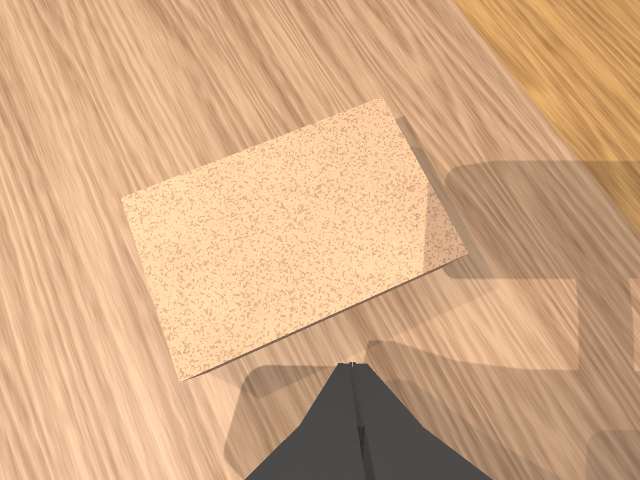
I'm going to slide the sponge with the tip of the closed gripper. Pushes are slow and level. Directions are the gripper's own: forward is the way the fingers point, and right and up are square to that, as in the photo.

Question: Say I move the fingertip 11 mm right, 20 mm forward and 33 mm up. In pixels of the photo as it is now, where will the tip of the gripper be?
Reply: (384, 256)

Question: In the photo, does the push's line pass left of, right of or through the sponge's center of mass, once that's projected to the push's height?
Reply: Right of it

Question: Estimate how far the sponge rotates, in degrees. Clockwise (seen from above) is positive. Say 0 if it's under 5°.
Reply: -17
